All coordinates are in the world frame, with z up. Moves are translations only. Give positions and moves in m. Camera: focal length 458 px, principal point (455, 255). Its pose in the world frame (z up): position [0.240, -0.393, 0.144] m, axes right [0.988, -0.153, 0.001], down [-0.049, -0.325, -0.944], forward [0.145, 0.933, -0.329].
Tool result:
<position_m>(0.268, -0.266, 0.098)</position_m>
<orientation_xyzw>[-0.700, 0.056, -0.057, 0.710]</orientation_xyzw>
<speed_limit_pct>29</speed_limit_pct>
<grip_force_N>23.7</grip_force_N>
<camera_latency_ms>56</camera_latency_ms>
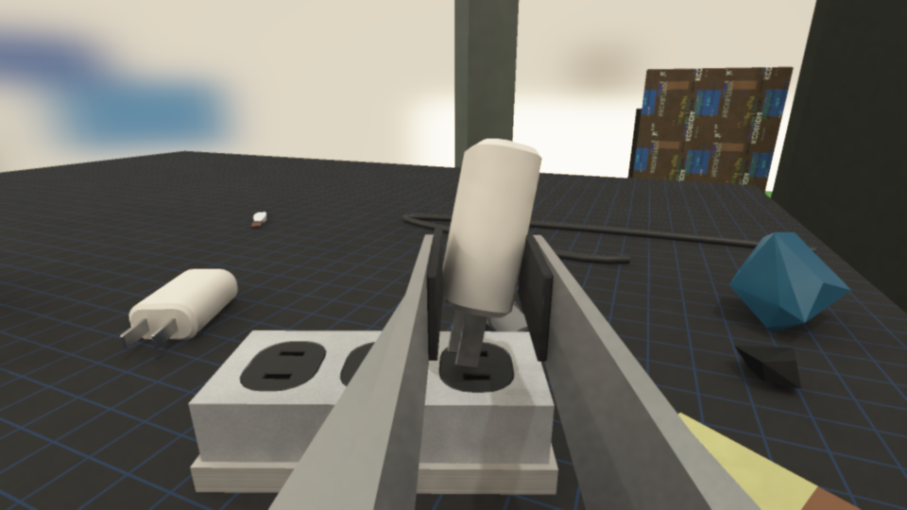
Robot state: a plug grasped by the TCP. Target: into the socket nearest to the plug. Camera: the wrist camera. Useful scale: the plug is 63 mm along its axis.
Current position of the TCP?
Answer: (0.268, -0.266, 0.098)
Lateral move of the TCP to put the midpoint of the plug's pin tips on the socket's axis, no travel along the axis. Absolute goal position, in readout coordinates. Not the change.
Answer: (0.273, -0.263, 0.098)
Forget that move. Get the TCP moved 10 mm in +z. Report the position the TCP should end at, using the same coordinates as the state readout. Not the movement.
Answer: (0.268, -0.266, 0.108)
